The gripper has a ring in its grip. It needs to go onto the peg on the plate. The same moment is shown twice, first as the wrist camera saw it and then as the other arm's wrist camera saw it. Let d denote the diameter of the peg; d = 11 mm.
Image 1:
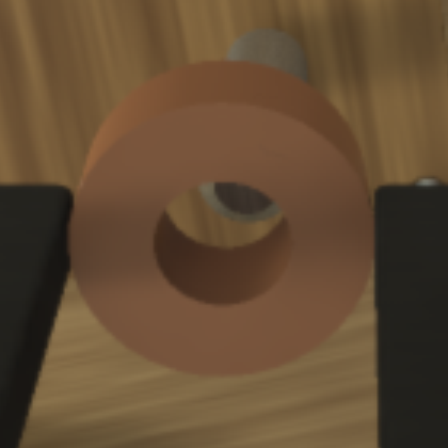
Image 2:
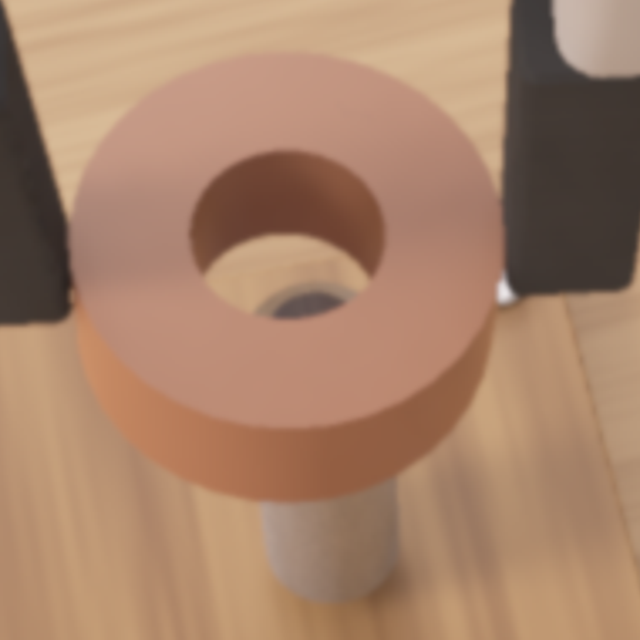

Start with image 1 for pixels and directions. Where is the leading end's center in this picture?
(226, 190)
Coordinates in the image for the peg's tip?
(246, 185)
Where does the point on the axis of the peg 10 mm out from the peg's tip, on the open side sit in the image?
(238, 228)
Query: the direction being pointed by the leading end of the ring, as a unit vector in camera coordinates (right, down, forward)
[-0.06, -0.31, 0.95]
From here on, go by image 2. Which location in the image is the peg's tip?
(314, 334)
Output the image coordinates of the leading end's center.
(285, 316)
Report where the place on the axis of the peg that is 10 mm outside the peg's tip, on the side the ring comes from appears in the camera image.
(308, 265)
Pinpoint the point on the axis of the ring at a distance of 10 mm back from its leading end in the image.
(287, 247)
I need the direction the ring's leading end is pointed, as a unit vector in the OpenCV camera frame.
[-0.05, 0.50, 0.86]
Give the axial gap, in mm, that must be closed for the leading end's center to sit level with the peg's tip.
2.2 mm
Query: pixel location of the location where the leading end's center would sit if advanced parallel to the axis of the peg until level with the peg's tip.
(287, 331)
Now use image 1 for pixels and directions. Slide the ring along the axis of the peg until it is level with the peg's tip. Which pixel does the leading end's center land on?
(228, 181)
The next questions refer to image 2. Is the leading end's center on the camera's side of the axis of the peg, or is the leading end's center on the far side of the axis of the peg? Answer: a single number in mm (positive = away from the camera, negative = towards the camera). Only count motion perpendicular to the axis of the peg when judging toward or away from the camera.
0.5
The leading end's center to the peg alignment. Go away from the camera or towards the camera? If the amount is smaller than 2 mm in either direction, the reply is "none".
none
